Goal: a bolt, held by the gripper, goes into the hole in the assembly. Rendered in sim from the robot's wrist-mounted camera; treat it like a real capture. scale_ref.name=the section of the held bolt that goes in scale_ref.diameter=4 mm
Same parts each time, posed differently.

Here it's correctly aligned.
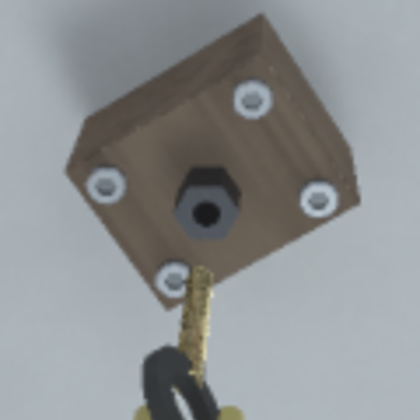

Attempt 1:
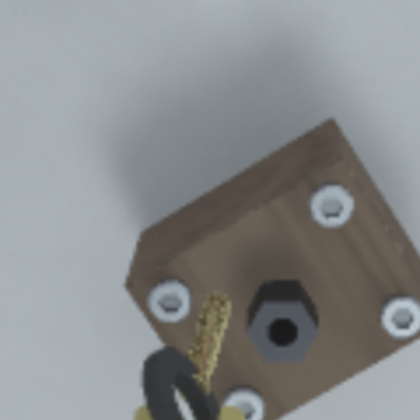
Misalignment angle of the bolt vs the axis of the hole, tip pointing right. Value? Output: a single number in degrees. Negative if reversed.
5

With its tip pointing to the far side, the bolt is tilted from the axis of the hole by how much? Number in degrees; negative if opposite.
0
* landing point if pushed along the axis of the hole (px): x=218, y=301

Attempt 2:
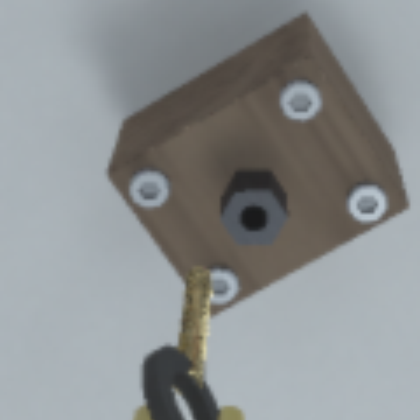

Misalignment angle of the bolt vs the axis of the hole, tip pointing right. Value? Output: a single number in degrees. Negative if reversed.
0

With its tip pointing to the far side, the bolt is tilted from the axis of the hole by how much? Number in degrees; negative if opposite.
0
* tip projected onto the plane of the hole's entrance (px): x=205, y=226

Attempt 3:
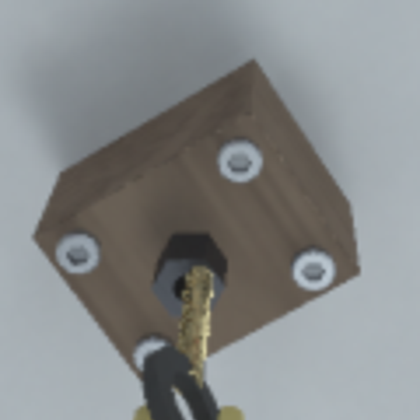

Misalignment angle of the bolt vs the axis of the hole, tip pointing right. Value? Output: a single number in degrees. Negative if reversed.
-1

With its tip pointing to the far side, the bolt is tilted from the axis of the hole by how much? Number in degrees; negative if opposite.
0
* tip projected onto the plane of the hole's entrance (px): x=199, y=276

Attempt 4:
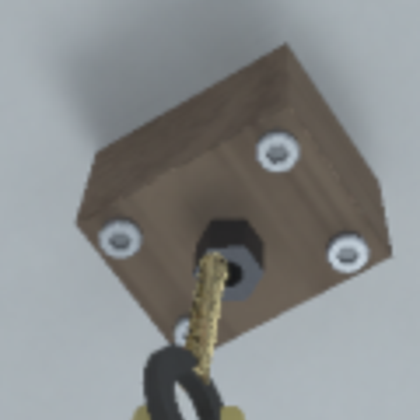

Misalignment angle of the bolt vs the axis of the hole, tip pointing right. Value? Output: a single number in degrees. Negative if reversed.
3

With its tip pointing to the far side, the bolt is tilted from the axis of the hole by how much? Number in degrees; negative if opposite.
0
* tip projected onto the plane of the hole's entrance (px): x=215, y=241

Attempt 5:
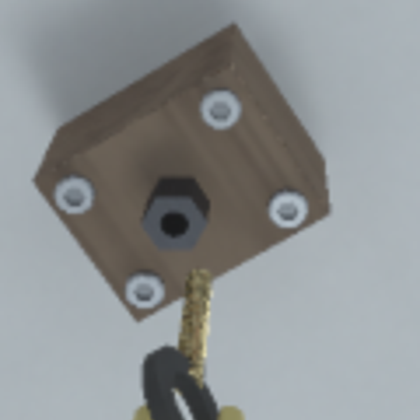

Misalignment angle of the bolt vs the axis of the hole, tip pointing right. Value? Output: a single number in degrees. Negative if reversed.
0

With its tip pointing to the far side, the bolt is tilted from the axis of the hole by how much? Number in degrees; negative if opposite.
0
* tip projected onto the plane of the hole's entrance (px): x=205, y=221

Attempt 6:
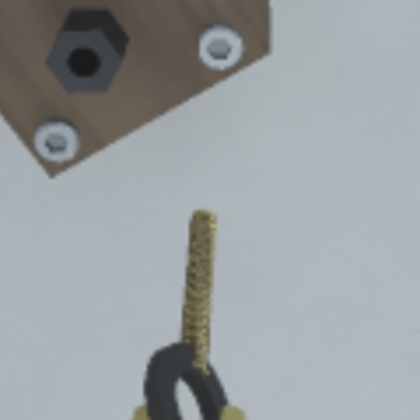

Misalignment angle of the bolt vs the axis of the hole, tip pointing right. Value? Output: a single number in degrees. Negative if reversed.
-3

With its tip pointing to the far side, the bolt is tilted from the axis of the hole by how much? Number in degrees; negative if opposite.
-14
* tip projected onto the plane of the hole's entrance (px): x=205, y=197

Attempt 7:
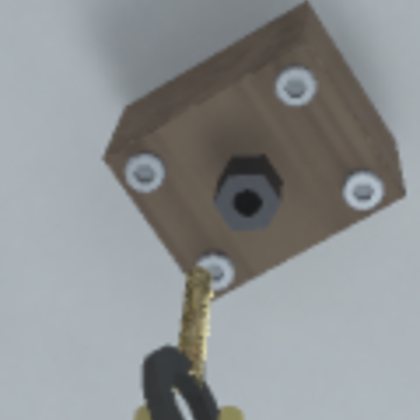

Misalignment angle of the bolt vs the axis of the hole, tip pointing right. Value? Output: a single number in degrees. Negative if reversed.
-2

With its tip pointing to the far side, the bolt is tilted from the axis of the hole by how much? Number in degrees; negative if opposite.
0
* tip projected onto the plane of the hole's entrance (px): x=209, y=226
